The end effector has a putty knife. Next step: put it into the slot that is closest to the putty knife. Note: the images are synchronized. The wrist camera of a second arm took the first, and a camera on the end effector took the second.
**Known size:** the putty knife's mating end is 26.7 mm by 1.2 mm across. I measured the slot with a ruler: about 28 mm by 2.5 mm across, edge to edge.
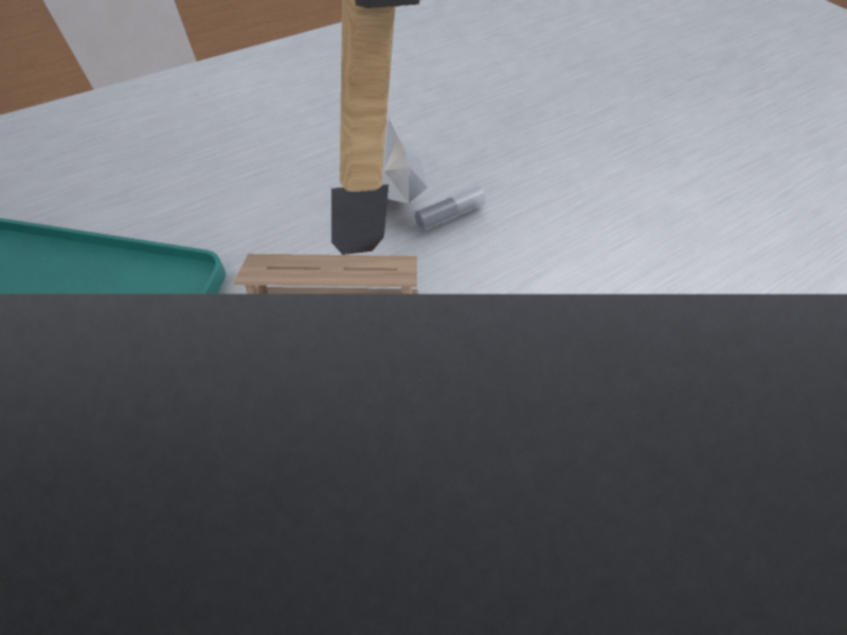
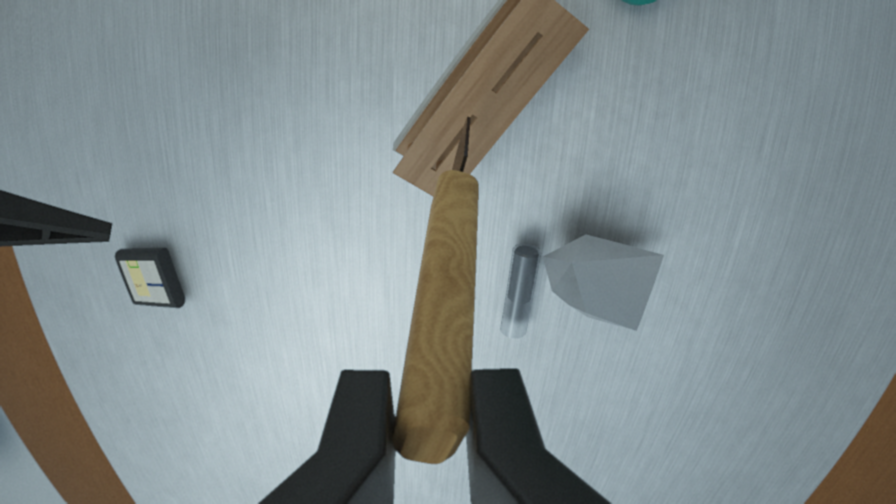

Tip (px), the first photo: (357, 252)
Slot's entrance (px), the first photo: (370, 269)
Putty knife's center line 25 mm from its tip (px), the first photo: (359, 208)
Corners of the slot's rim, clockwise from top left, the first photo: (343, 267), (397, 268), (397, 270), (343, 270)
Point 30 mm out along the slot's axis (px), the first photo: (367, 216)
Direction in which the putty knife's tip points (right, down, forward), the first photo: [-0.13, 0.73, 0.67]
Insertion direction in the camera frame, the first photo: [-0.02, 0.77, 0.63]
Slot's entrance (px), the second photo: (453, 143)
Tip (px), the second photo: (460, 140)
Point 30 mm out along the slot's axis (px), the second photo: (457, 178)
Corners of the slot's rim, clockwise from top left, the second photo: (472, 114), (477, 117), (435, 171), (430, 168)
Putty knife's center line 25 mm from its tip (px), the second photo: (456, 175)
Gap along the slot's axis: 11 mm
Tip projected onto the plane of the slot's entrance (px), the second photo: (458, 129)
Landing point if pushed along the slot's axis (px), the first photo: (358, 270)
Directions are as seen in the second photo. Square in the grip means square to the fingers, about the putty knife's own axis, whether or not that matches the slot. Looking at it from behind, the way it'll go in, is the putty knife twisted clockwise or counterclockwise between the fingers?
clockwise
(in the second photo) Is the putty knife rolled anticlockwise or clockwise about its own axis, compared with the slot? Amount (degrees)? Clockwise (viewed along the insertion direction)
Anticlockwise, 22°
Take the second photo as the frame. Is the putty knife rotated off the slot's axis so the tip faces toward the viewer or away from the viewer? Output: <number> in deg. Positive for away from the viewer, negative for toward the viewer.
-3
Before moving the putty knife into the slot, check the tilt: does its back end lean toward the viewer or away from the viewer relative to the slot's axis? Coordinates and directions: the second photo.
Away
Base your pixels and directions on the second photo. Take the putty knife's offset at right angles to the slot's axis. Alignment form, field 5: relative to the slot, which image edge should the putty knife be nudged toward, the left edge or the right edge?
Left edge
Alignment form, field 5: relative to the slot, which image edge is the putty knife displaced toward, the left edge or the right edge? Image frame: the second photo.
Right edge
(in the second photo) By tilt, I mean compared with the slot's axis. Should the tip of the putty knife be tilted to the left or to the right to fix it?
The tip should be tilted to the left.
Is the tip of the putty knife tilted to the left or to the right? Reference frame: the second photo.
The tip is tilted to the right.
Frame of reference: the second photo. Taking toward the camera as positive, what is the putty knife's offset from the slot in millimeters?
6 mm
